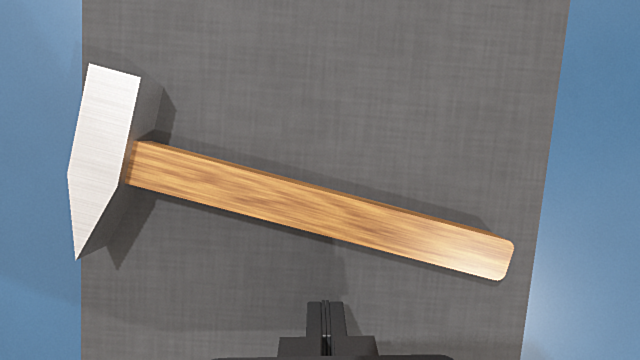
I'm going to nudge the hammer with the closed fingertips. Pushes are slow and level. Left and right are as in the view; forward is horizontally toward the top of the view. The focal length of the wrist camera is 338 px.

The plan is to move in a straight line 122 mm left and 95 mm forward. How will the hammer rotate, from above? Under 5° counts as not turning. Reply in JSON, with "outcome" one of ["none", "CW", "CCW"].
{"outcome": "CW"}
